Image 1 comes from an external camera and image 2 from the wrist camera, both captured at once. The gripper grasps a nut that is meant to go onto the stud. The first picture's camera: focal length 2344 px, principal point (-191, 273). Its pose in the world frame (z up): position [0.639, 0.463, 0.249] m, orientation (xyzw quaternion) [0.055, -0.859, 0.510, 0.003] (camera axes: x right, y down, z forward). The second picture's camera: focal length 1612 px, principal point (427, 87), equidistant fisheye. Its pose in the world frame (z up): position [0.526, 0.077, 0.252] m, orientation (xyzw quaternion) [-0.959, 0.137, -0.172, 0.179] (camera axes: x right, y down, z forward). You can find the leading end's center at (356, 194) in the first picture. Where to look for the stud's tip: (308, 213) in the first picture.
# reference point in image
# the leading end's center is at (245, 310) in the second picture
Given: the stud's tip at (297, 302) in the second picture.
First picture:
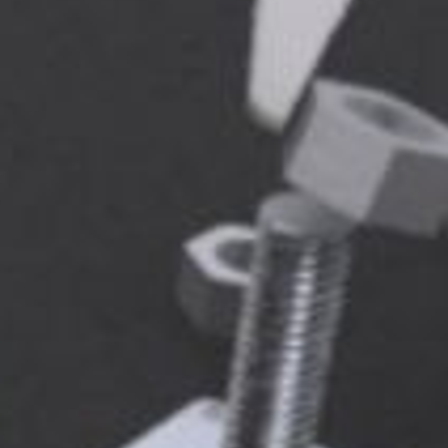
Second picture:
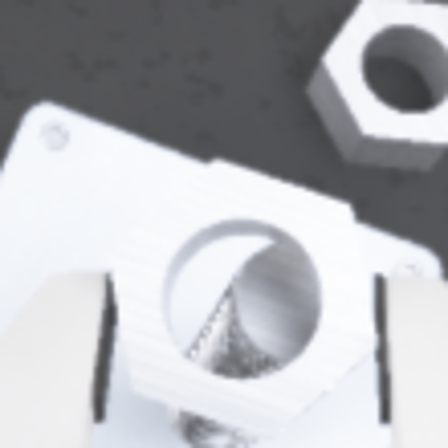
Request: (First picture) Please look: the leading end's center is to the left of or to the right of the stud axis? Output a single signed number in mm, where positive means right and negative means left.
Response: 7
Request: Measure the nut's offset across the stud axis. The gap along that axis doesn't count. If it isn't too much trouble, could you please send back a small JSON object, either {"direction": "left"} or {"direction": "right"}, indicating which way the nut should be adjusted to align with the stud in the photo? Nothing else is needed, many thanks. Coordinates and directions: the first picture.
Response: {"direction": "left"}
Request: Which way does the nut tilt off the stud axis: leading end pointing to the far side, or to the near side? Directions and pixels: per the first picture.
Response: Near side
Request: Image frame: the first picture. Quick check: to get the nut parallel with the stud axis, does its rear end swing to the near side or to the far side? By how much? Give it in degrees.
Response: Near side, 9.1°
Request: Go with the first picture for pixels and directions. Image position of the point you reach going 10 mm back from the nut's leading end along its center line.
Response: (381, 139)
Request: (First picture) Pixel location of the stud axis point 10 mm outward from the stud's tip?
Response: (318, 157)
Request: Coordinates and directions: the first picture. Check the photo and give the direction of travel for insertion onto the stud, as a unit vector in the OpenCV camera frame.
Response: [-0.06, 0.88, 0.48]
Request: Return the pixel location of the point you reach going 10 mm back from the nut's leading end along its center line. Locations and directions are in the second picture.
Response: (243, 301)
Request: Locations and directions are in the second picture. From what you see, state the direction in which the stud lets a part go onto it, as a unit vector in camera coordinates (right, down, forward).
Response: [-0.28, 0.39, 0.88]
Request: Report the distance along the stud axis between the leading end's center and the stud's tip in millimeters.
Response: 4 mm
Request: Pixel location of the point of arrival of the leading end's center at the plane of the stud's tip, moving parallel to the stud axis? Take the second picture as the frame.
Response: (239, 319)
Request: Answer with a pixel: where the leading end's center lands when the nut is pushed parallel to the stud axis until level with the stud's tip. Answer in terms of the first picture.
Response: (352, 216)
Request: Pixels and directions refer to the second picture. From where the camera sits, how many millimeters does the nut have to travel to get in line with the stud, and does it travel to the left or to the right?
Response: 7 mm, to the right
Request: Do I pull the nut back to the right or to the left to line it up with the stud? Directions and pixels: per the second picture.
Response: right
